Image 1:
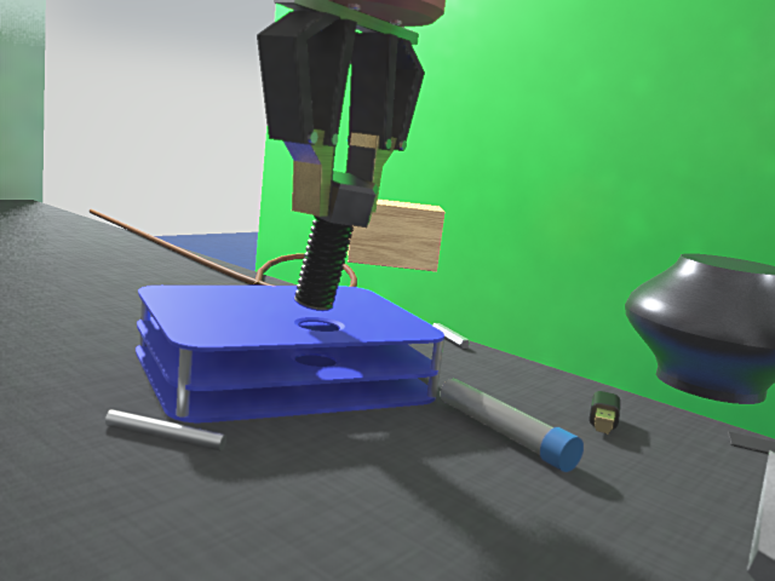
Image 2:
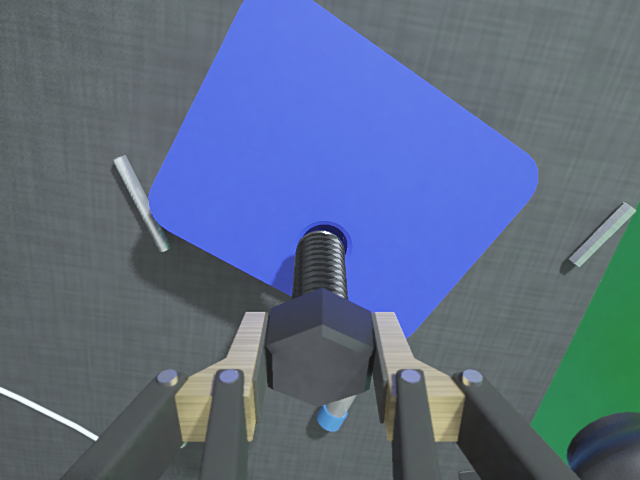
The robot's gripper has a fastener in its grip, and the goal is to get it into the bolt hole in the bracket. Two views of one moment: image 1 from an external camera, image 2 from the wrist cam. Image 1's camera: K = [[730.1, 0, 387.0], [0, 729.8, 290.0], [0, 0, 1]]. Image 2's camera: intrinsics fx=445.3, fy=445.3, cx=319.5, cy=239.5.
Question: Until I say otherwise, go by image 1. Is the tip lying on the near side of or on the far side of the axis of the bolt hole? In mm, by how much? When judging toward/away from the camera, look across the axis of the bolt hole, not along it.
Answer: 0.6 mm to the far side
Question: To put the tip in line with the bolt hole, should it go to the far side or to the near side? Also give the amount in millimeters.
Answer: 0.6 mm to the near side
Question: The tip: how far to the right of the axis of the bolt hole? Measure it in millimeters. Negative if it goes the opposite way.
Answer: -3.9
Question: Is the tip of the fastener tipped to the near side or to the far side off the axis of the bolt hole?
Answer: far side
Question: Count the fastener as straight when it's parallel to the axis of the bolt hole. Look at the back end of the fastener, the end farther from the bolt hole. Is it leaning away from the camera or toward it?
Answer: Toward it
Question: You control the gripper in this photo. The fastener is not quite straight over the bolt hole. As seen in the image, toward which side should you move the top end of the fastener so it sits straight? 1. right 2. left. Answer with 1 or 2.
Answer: 2
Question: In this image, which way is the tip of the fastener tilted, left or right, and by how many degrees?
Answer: Left, 8.2 degrees
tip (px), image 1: (313, 303)
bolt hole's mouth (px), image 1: (319, 324)
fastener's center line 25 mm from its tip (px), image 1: (325, 254)
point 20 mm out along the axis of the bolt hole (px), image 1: (323, 283)
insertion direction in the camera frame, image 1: [-0.12, 0.97, 0.21]
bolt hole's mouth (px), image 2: (324, 247)
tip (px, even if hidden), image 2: (320, 249)
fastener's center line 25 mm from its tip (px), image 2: (319, 290)
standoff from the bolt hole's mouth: 9.7 mm
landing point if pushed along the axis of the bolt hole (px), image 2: (320, 239)
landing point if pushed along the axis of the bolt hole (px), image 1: (311, 323)
